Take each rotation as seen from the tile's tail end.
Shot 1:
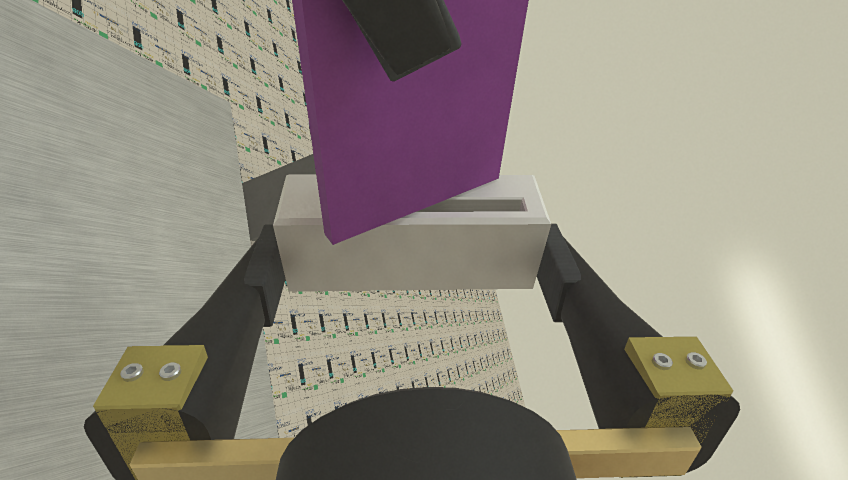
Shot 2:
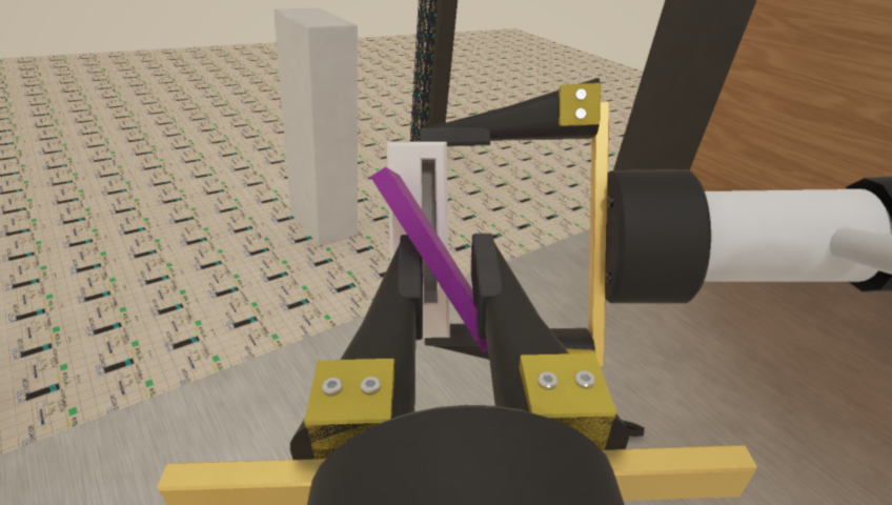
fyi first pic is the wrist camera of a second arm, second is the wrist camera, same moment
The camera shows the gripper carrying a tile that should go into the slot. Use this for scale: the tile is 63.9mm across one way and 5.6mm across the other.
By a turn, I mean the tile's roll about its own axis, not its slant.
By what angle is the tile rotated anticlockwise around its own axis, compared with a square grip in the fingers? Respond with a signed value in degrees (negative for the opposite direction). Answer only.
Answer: 31

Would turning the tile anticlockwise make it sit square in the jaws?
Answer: no
